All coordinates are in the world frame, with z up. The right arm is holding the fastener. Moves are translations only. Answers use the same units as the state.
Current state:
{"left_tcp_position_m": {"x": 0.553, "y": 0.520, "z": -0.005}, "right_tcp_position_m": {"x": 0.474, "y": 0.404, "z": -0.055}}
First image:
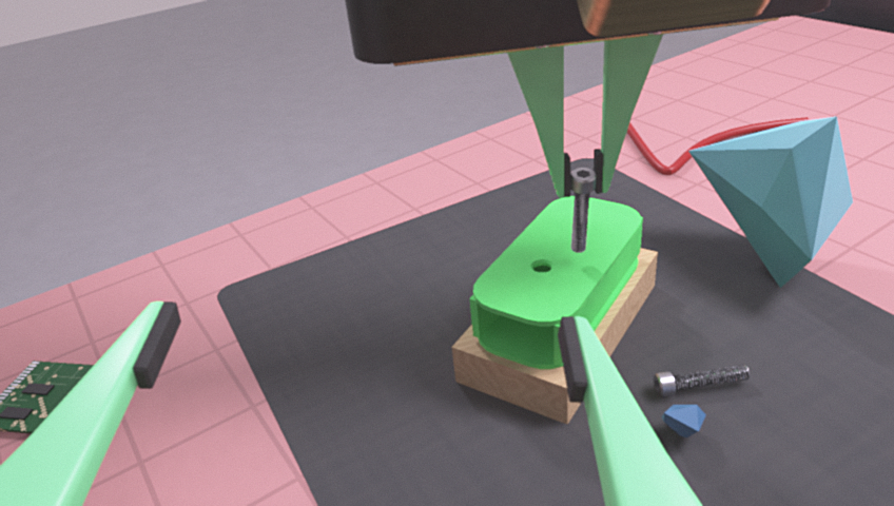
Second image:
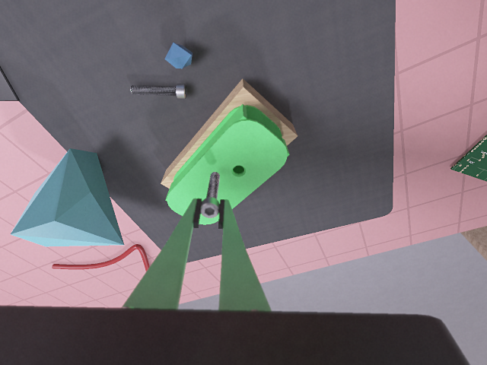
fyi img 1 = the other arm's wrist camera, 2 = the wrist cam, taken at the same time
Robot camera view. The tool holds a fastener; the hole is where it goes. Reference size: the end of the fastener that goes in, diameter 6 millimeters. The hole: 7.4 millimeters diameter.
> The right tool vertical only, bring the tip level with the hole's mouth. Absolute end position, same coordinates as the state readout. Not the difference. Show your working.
Now at {"x": 0.474, "y": 0.404, "z": -0.055}
Move by {"x": 0.000, "y": 0.000, "z": -0.006}
x: 0.474 + 0.000 = 0.474
y: 0.404 + 0.000 = 0.404
z: -0.055 - 0.006 = -0.061
So: {"x": 0.474, "y": 0.404, "z": -0.061}
